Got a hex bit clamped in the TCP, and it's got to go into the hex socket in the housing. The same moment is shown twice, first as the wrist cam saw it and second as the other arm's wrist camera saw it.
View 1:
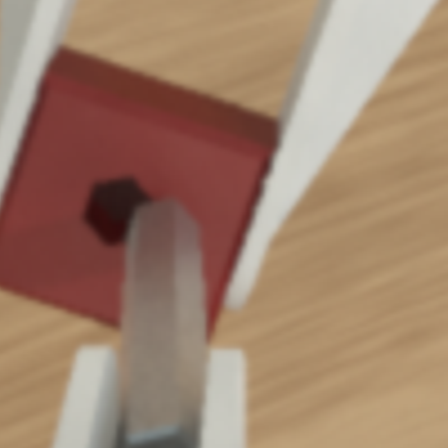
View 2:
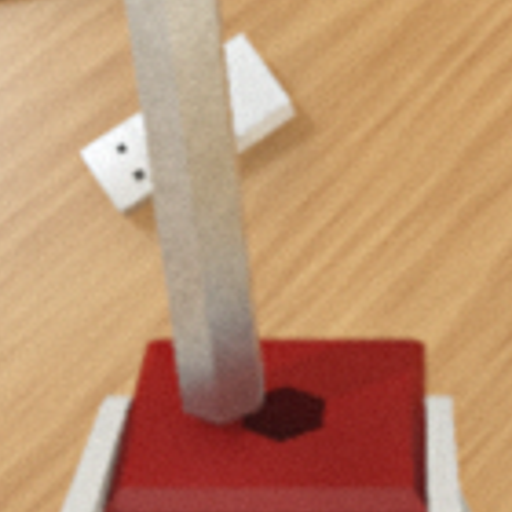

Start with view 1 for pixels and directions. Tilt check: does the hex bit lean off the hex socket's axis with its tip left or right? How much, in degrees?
3° left

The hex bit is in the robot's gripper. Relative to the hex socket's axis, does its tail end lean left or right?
right

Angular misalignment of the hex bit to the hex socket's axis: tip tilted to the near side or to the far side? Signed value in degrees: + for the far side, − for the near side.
3

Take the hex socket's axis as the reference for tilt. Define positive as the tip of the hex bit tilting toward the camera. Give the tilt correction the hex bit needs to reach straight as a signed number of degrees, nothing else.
3

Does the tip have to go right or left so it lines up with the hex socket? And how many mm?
5.3 mm left

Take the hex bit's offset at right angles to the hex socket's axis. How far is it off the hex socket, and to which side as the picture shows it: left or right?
5.3 mm to the right
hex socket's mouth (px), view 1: [119, 211]
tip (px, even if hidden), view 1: [162, 230]
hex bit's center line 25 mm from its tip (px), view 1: [162, 297]
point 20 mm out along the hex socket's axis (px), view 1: [100, 267]
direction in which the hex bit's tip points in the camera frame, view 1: [-0.05, -0.10, 0.99]
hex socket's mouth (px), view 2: [283, 413]
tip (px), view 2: [225, 399]
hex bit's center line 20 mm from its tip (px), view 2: [201, 213]
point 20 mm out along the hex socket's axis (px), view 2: [276, 221]
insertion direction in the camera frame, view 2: [0.00, 0.93, 0.36]
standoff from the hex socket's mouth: 1.4 mm
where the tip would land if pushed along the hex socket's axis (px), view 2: [225, 412]
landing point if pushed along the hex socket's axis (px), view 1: [163, 227]
